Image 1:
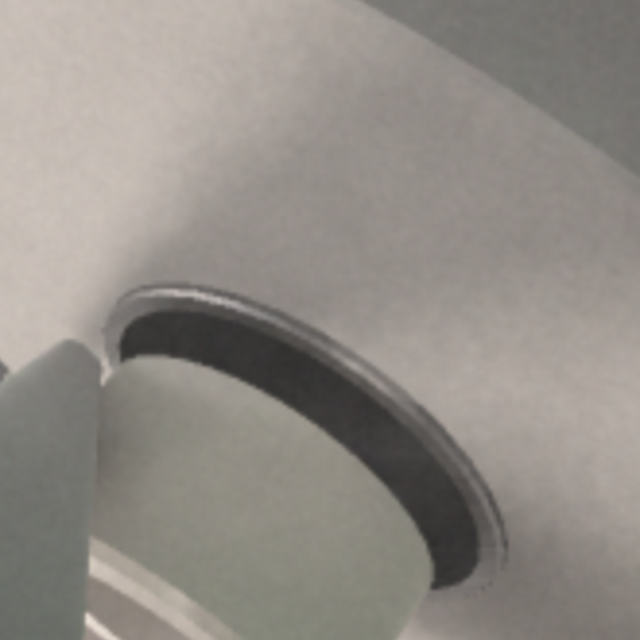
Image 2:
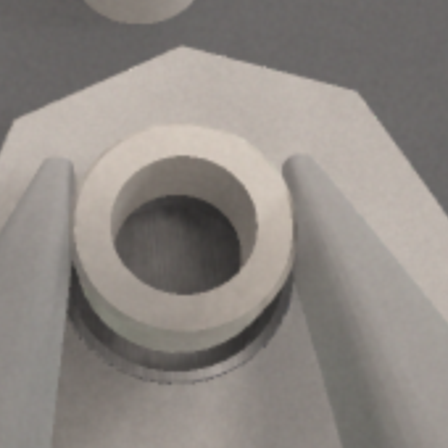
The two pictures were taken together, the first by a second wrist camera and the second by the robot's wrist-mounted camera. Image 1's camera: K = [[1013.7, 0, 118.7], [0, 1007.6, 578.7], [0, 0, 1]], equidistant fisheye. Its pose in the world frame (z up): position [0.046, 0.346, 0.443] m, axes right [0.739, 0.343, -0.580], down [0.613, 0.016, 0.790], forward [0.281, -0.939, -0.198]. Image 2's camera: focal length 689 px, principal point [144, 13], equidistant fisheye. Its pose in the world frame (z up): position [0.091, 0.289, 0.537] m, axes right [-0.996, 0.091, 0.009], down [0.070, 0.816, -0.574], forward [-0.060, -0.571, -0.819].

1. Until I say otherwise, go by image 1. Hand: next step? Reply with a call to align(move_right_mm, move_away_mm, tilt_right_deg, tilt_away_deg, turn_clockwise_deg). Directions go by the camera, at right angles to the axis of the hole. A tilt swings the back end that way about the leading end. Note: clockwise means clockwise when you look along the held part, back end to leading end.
align(0.6, -1.0, 0, 0, 0)
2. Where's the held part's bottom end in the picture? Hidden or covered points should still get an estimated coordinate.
[265, 488]
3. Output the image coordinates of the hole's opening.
[291, 461]
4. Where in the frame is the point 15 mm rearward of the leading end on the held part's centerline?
[182, 603]
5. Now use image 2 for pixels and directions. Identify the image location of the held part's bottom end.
[177, 253]
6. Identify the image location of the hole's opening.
[176, 264]
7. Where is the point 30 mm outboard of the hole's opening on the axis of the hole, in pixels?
[186, 218]
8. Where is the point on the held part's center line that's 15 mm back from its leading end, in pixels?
[182, 231]
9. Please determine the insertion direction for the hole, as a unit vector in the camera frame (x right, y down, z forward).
[-0.01, 0.57, 0.82]
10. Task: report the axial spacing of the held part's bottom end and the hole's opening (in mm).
3.7 mm
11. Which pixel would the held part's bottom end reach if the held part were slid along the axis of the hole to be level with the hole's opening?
[176, 258]
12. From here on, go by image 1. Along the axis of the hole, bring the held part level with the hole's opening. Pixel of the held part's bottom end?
[284, 461]
